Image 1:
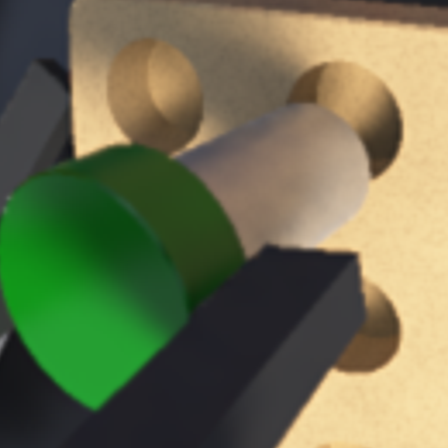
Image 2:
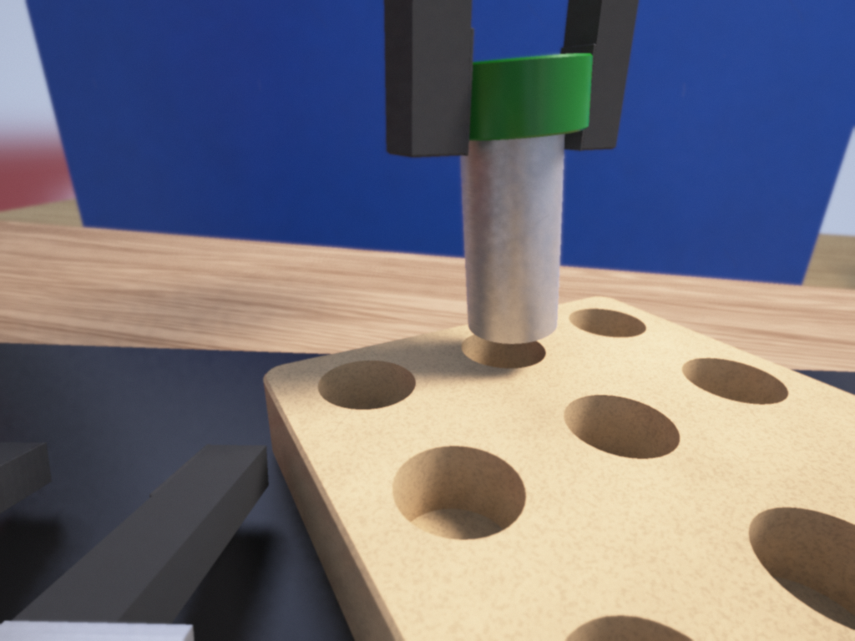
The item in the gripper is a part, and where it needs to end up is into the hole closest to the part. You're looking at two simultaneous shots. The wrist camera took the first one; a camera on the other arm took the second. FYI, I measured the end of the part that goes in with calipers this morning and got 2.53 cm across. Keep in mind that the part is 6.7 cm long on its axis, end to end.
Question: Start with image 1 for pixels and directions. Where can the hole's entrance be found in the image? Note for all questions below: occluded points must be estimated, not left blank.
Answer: (342, 124)
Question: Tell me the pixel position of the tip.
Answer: (310, 167)
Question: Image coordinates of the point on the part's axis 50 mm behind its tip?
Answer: (157, 258)
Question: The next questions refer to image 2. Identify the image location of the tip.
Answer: (511, 322)
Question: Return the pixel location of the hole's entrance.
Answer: (503, 348)
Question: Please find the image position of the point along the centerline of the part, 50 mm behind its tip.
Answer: (511, 138)
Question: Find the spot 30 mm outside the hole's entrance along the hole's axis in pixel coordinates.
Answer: (511, 253)
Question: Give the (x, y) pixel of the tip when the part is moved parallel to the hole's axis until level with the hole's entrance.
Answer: (508, 357)
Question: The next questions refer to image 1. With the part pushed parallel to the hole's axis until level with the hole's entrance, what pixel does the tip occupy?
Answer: (331, 150)
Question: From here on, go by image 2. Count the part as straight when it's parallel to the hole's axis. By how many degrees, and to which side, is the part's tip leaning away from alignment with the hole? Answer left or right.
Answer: 4.8 degrees, right
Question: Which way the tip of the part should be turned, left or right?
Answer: It should be turned to the left.
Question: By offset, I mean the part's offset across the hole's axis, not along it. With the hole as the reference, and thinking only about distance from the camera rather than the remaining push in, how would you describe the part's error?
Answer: Closer to the camera than the target
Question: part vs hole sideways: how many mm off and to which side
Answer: 2 mm, right
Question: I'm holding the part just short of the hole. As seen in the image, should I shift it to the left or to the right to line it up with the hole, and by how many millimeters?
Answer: To the left, 2 mm
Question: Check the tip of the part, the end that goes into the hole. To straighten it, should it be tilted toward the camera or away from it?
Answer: Toward the camera
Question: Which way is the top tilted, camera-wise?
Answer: Toward the camera.
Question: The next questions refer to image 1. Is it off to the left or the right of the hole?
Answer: left
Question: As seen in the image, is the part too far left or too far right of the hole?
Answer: Too far left
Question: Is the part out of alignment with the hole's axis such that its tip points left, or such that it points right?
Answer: Right
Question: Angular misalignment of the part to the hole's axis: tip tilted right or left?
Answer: Right
